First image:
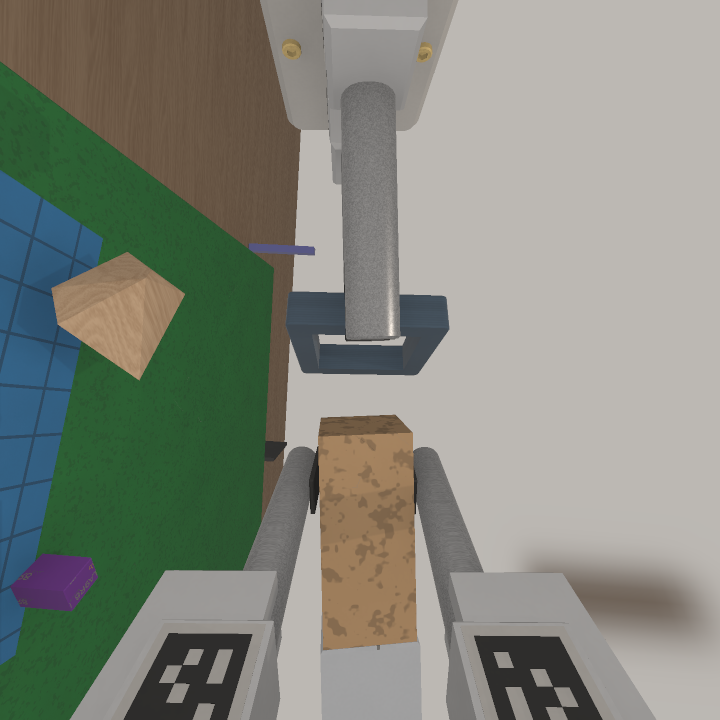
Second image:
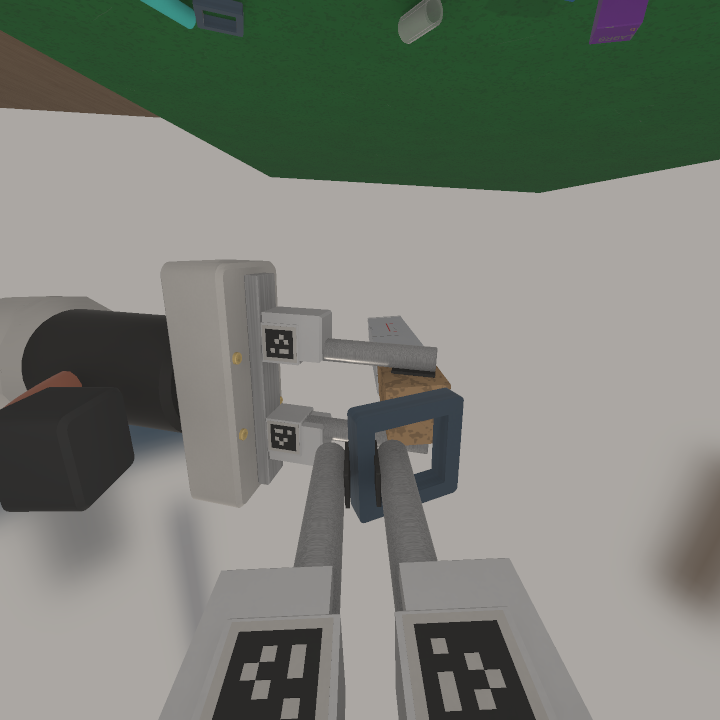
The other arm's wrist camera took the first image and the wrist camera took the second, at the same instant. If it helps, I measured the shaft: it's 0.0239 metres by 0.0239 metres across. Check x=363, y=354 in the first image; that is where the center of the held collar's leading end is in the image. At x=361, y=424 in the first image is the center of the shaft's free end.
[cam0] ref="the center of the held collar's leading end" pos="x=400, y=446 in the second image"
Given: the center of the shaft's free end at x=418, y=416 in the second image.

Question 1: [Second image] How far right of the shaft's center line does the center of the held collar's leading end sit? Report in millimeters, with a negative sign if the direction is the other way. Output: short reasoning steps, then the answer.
Leading end at x=400, y=446, shaft at x=418, y=416
Gap along the axis ≈ 20.0 mm
Pushed straight on, it lands at x=393, y=418
Its miss has a component of 25.0 px left
Scale that way ≈ 2.67 px/mm
Offset = 25.0 / 2.67 = 9.4 mm
So: -9.4
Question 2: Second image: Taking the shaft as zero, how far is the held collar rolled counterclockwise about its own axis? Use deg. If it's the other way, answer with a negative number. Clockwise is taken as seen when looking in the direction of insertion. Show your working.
Across its leading end, its midline runs from x=348, y=460 to x=446, y=434
Matched to the shaft, that would run from x=348, y=461 to x=446, y=432
So it's rolled about 2° clockwise
So: -2
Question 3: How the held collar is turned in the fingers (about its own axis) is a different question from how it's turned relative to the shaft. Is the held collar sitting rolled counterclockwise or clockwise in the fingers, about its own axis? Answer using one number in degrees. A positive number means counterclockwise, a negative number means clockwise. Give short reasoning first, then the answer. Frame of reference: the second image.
Across its leading end, its midline runs from x=348, y=460 to x=446, y=434
Square in the fingers, that would run from x=348, y=460 to x=446, y=433
So it's rolled about 1° clockwise
So: -1
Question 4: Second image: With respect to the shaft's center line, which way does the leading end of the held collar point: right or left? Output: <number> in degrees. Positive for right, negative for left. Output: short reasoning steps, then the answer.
Leading end at x=400, y=446
10 mm back along its center line: x=416, y=463
If it were straight, that would be at x=404, y=464
The difference has a component of 11.5 px right
At about 3.41 px/mm, that's 11.5 / 3.41 = 3.4 mm
Its tail end leans asin(3.4 / 10) = 20° that way, so its leading end points left
So: -20
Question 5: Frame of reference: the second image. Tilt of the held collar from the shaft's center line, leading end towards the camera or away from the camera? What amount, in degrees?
towards, 9°
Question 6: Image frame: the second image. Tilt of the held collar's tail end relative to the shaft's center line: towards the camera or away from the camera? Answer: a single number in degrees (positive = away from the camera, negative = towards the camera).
9
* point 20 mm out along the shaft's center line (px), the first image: x=360, y=354
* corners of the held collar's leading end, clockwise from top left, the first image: x=283, y=323, x=451, y=327, x=417, y=375, x=302, y=373
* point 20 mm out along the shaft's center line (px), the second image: x=430, y=444
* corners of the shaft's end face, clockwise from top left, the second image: x=385, y=388, x=450, y=384, x=450, y=442, x=388, y=446
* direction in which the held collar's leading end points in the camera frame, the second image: [-0.38, -0.28, 0.88]
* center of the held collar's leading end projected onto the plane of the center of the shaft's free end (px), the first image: x=365, y=432
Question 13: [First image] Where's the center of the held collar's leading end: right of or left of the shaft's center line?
right
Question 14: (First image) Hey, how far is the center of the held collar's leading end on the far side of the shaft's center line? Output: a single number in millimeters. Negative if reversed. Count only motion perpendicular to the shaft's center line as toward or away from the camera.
-9.6
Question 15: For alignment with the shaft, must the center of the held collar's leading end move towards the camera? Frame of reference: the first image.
no
